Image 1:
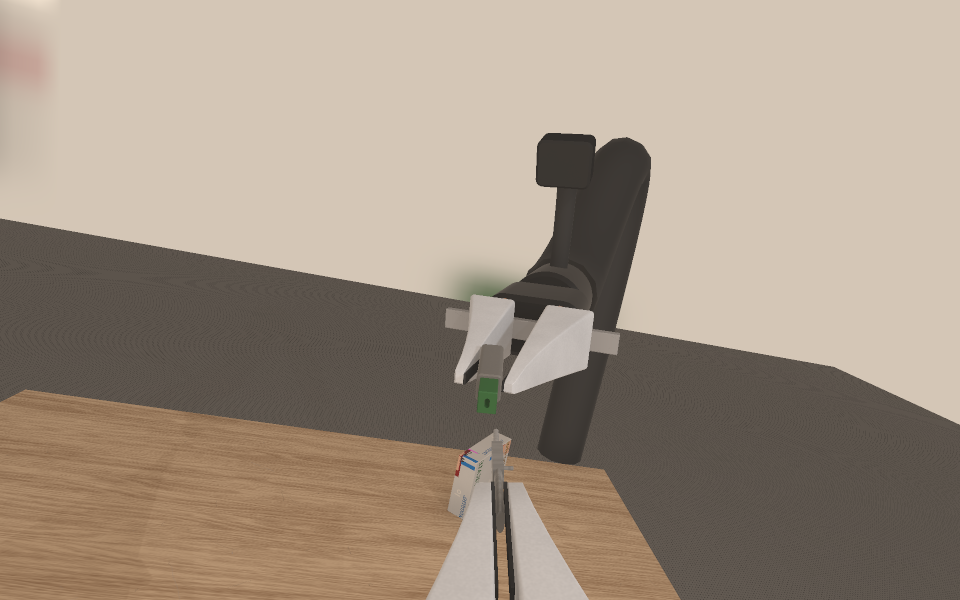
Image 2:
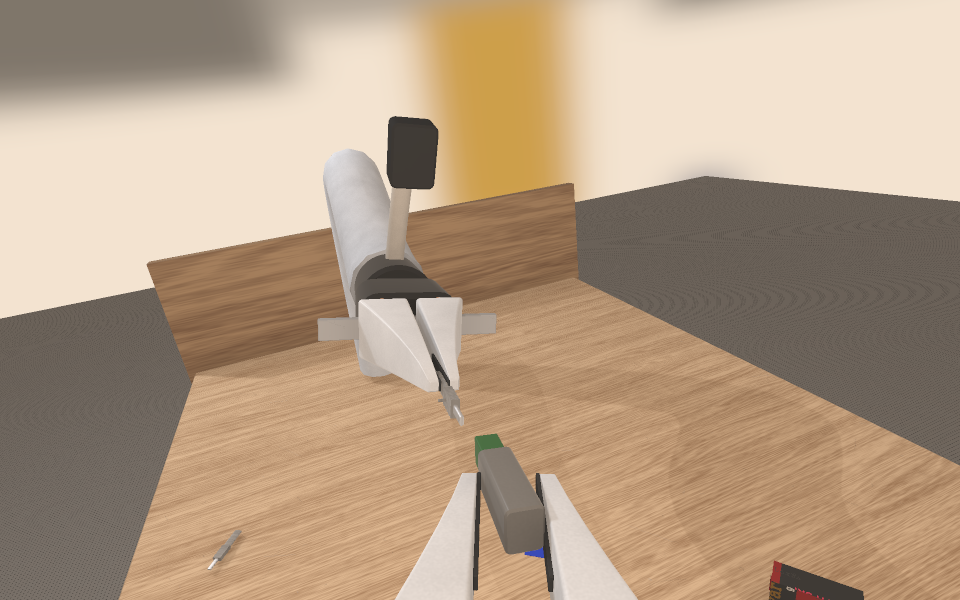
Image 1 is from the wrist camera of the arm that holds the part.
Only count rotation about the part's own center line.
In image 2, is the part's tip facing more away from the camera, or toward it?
Toward

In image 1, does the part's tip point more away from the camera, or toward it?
Away
